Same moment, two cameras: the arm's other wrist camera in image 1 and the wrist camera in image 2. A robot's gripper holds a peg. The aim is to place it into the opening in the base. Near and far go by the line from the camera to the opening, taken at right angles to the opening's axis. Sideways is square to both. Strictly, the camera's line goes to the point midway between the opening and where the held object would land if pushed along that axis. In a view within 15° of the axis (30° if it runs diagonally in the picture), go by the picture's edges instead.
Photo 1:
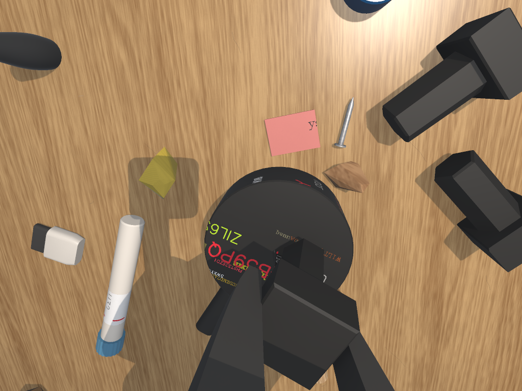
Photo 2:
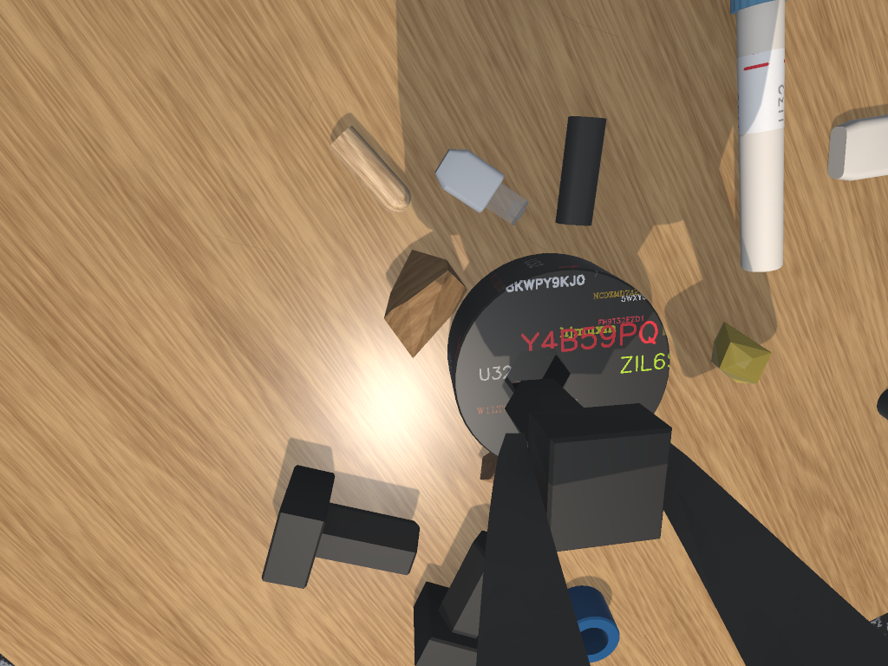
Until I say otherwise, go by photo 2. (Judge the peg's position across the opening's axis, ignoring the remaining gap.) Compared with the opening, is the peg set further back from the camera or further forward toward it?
Further back
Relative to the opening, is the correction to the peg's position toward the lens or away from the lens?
Toward the lens
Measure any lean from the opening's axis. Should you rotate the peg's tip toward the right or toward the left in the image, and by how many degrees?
Toward the right, 6°
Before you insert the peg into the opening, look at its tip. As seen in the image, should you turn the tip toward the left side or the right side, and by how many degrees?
The right side, 6 degrees
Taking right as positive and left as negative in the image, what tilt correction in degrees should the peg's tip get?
6°
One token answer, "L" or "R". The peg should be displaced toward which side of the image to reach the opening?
R
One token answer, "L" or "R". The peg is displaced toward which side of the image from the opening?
L
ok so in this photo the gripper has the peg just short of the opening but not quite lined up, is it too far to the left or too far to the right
too far to the left
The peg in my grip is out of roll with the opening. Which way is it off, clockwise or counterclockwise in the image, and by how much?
Clockwise, by 4°.
